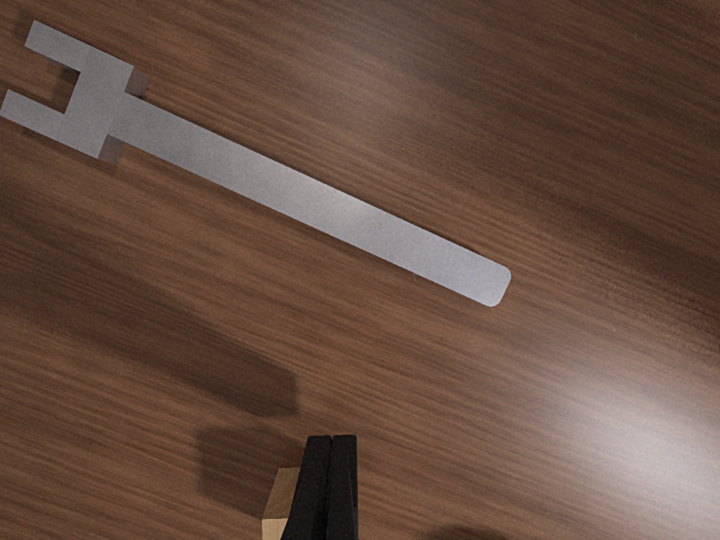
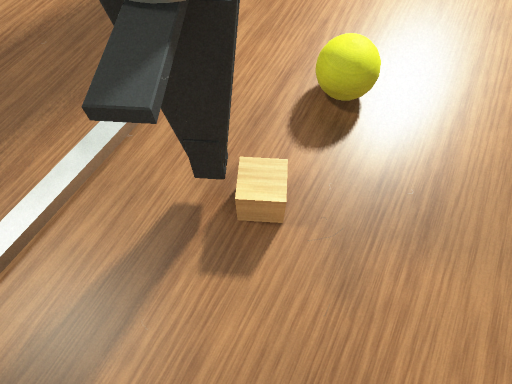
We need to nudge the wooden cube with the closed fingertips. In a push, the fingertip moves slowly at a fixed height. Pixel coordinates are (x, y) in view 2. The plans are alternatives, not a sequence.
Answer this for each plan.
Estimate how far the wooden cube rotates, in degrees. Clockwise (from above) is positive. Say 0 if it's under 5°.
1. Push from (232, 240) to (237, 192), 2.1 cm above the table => 29
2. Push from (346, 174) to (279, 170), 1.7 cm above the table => -24
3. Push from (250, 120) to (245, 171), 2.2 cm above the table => -11
